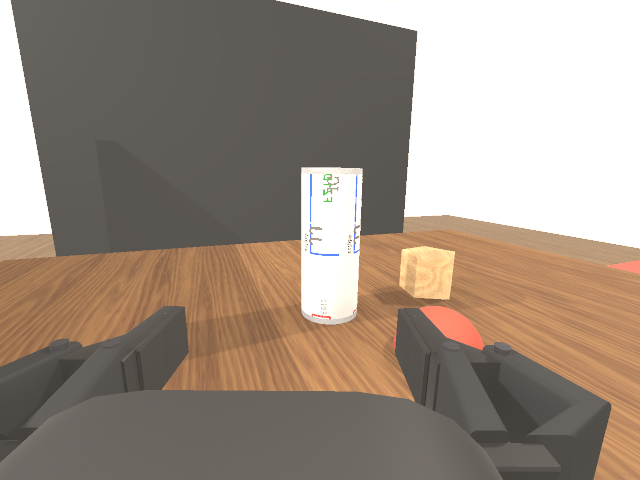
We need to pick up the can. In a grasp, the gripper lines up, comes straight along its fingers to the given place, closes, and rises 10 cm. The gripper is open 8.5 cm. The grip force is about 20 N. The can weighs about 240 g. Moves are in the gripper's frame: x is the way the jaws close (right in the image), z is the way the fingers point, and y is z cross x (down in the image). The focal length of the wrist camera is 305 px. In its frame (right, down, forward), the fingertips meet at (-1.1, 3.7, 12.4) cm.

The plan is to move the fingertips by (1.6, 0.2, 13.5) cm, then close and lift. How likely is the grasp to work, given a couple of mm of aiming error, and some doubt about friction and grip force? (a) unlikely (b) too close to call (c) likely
a
